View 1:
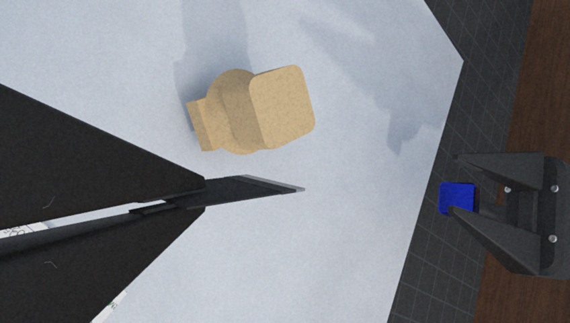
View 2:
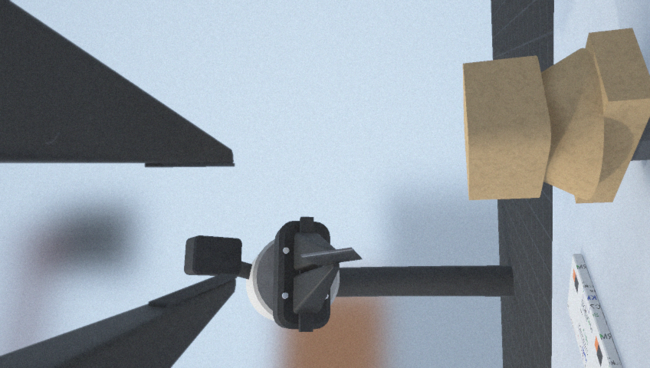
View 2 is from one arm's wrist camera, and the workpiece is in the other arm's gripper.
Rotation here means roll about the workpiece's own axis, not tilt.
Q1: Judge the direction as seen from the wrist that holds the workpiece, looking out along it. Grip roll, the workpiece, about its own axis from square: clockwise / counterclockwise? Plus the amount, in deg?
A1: clockwise, 7 deg
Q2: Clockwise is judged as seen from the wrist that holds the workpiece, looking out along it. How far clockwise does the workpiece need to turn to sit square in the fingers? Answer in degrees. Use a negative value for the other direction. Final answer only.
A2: -7
